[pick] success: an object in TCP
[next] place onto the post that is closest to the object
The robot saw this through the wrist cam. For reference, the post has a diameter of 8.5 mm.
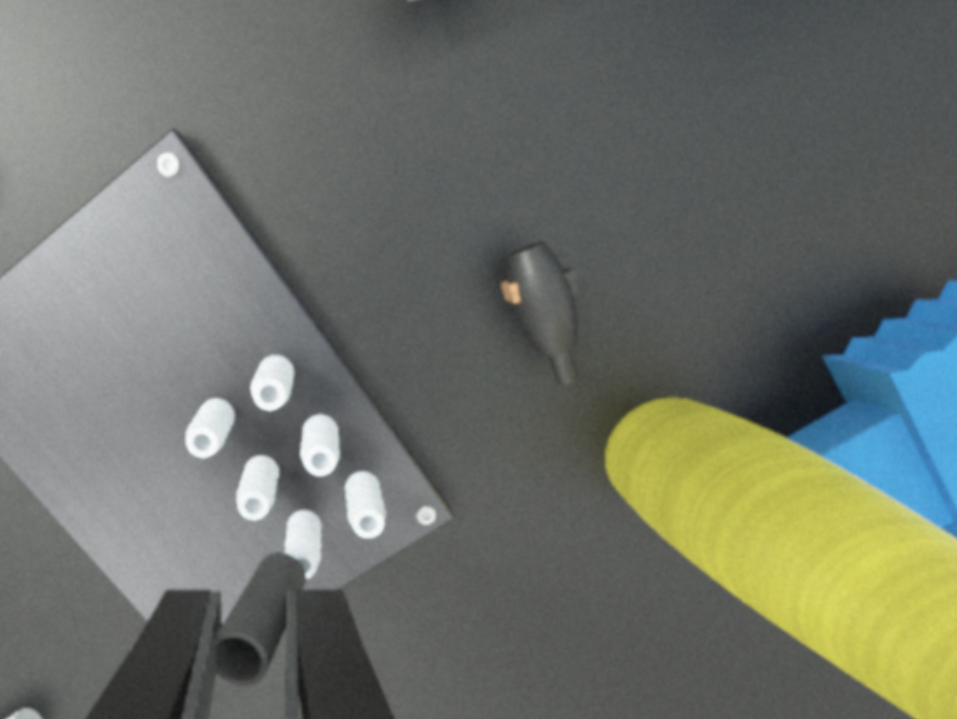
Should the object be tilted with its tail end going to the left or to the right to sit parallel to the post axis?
Right
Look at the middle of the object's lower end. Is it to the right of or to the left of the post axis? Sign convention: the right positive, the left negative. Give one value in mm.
-4.2
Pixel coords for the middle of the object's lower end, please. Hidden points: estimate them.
(282, 574)
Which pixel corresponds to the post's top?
(301, 565)
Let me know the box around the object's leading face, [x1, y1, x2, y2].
[258, 551, 306, 596]
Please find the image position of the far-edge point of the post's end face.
(300, 578)
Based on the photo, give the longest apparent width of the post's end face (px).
29
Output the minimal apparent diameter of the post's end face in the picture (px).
26
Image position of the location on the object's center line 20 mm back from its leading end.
(256, 624)
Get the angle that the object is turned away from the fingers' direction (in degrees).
14
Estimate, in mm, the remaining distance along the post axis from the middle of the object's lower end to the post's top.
4.0 mm
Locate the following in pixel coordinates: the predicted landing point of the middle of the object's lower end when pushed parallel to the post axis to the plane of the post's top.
(283, 565)
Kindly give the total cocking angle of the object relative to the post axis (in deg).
11
